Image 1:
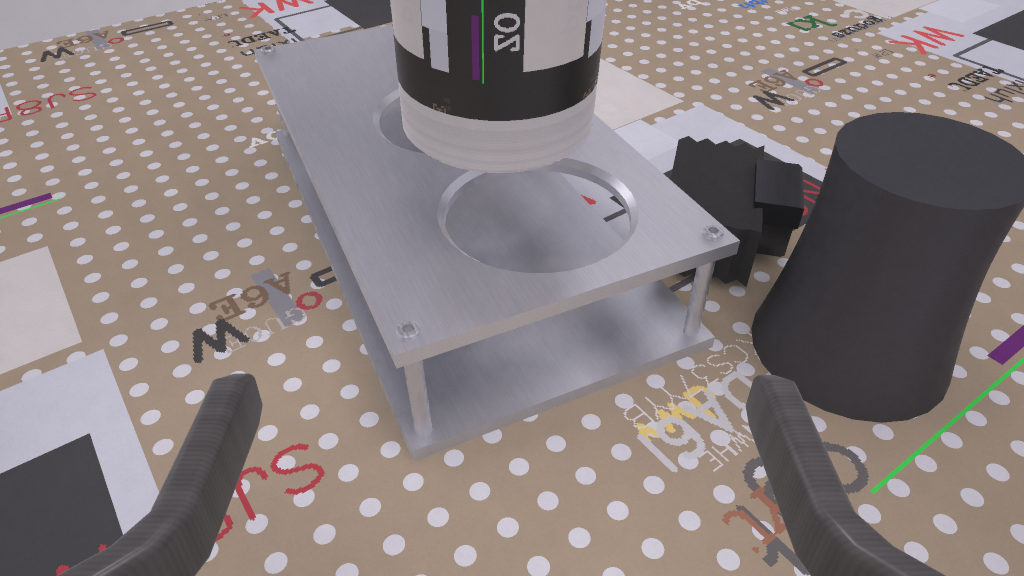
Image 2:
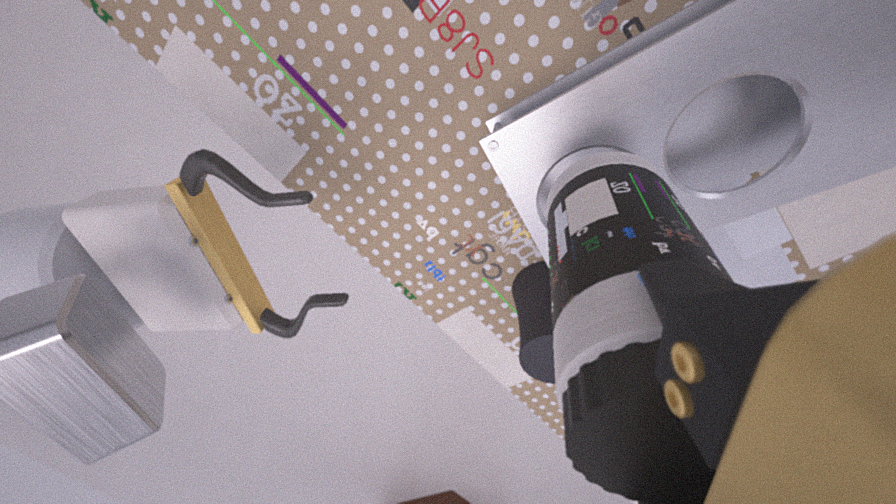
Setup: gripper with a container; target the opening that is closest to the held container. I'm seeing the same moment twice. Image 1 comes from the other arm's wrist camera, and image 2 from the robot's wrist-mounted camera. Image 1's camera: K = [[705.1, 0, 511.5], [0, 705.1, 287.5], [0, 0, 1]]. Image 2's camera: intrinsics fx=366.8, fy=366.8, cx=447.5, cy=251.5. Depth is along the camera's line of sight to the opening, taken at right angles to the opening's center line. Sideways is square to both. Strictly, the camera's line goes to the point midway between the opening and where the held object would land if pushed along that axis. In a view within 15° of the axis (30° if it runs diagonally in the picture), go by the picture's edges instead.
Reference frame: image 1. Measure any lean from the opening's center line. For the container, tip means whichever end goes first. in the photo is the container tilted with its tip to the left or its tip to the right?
left
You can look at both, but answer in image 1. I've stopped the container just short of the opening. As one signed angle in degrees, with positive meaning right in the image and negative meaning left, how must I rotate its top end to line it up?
-2°
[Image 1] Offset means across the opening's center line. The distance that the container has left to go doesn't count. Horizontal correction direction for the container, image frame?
right
